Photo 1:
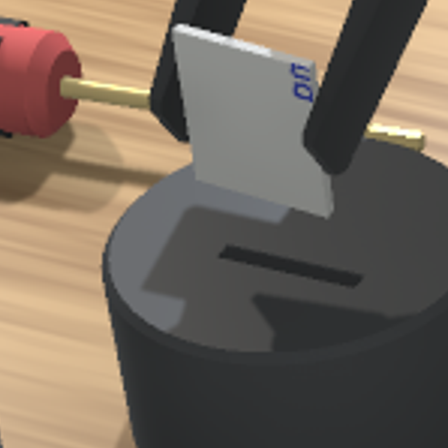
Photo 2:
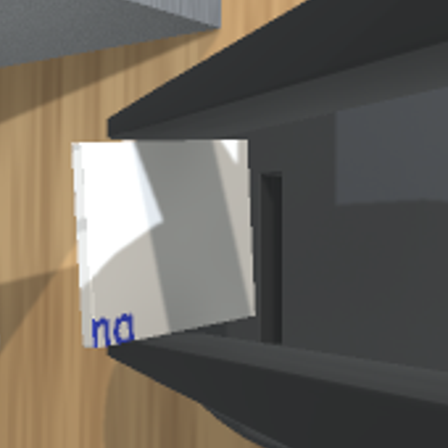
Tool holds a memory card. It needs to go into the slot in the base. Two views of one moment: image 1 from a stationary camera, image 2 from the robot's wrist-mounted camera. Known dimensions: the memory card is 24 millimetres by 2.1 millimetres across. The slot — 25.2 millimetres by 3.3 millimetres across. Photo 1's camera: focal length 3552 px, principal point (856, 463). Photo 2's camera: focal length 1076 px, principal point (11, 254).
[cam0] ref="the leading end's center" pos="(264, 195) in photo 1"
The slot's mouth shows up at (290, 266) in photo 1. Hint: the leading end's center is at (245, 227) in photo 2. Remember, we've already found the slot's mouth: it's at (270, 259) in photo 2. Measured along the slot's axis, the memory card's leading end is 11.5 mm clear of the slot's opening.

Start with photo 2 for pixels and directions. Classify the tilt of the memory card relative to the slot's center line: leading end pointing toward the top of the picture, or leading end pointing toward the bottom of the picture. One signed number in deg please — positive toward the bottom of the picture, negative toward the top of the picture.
-5

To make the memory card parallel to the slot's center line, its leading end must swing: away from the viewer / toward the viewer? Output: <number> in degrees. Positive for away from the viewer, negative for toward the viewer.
6

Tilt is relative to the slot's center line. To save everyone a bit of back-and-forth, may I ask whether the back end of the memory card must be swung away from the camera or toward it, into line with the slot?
Toward

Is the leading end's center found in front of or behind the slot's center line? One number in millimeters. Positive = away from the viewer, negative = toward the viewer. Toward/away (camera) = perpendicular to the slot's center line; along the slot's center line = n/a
-2
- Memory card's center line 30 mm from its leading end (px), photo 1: (244, 55)
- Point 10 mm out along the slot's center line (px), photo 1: (283, 216)
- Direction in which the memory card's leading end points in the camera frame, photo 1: [-0.02, 0.68, 0.74]
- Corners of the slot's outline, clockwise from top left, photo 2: (260, 174), (280, 173), (280, 346), (260, 345)
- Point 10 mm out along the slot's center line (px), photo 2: (235, 260)
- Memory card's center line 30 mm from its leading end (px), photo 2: (94, 244)
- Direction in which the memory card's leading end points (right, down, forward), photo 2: [0.74, -0.08, 0.67]
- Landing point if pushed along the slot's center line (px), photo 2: (285, 229)
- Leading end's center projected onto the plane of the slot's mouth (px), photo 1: (273, 252)

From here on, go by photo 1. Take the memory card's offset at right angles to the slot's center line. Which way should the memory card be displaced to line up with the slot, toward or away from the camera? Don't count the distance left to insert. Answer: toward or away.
toward

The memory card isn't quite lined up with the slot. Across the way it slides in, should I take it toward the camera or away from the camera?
toward
